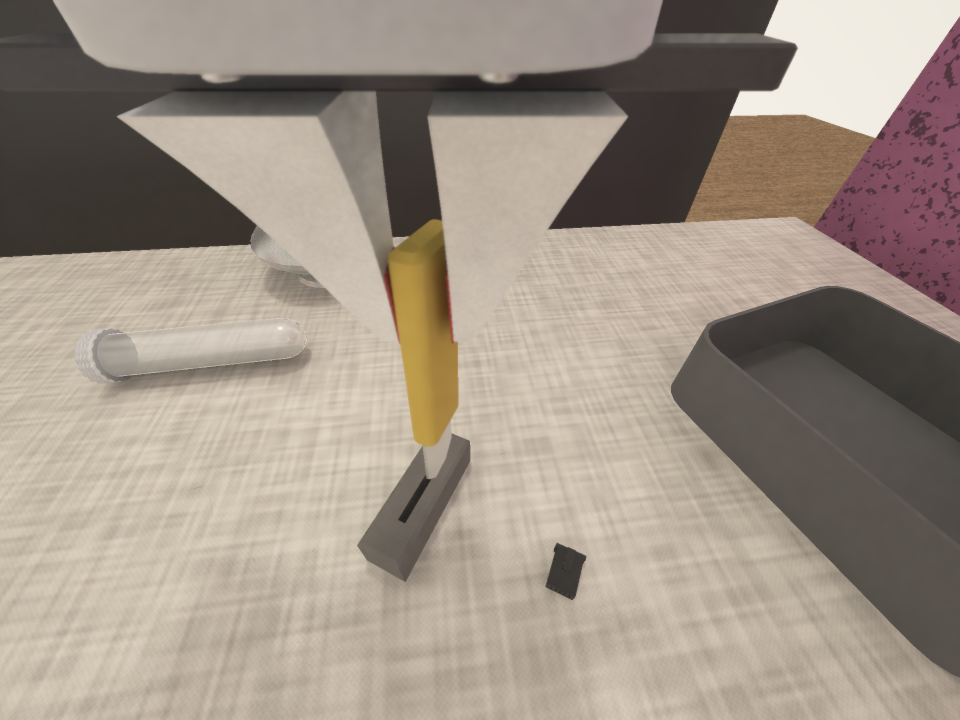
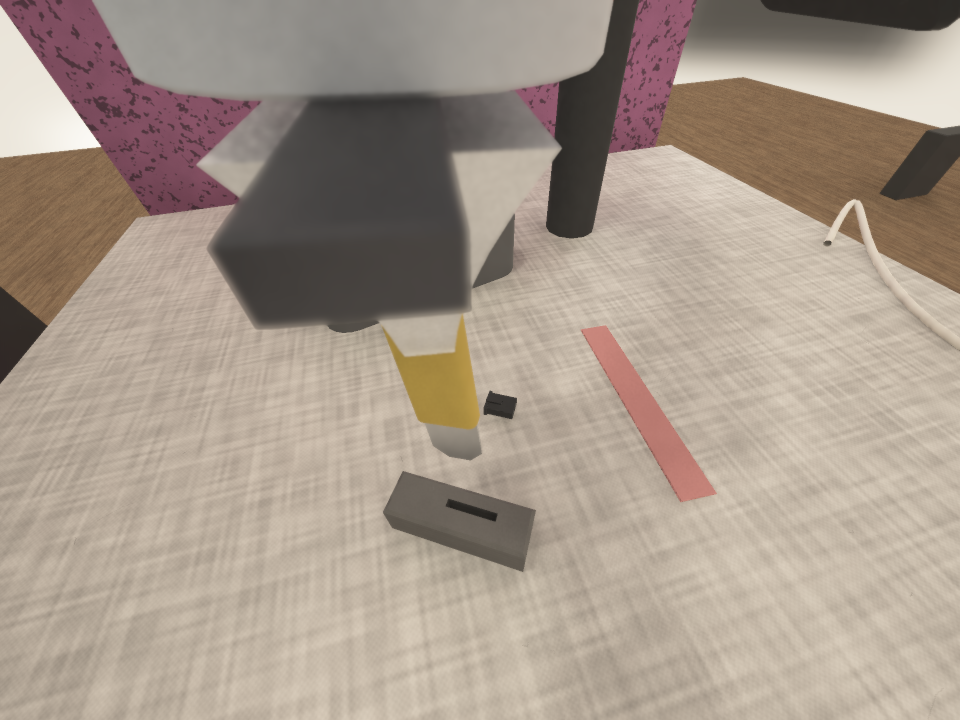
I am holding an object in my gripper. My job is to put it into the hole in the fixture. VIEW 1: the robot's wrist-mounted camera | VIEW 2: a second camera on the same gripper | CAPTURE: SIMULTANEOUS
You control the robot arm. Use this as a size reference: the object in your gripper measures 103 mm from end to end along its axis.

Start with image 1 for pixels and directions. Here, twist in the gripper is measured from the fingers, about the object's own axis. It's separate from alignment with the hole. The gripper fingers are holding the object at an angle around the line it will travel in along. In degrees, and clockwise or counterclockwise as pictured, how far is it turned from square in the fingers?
21 degrees, clockwise

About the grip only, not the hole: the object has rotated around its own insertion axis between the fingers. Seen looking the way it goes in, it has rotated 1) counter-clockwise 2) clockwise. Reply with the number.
2

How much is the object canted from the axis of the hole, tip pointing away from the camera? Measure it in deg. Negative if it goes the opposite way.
-3

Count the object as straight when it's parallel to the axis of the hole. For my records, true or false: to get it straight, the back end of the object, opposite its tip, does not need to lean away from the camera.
True

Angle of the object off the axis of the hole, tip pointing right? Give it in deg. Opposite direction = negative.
-2

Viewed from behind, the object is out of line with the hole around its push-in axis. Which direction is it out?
Counterclockwise
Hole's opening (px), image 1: (415, 497)
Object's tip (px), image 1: (440, 467)
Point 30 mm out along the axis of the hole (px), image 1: (407, 466)
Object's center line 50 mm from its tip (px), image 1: (434, 386)
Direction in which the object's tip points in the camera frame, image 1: [-0.03, 0.74, 0.67]
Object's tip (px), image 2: (459, 458)
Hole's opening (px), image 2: (471, 509)
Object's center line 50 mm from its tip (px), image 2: (439, 384)
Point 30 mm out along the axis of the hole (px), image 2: (467, 481)
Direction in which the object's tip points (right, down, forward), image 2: [0.10, 0.69, 0.72]
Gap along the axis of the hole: 0.0256 m
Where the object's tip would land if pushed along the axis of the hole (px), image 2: (463, 483)
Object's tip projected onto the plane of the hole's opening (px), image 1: (443, 493)

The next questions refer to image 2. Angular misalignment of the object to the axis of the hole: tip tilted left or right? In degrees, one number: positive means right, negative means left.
4

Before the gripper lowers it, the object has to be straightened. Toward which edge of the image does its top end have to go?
Right
